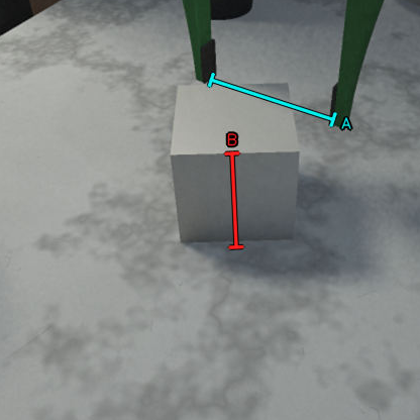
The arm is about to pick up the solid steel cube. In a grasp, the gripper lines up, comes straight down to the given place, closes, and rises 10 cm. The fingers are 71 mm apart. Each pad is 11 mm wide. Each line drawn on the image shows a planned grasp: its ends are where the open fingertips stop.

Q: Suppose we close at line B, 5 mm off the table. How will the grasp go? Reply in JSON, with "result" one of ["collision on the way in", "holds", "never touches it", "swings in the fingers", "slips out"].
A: {"result": "holds"}
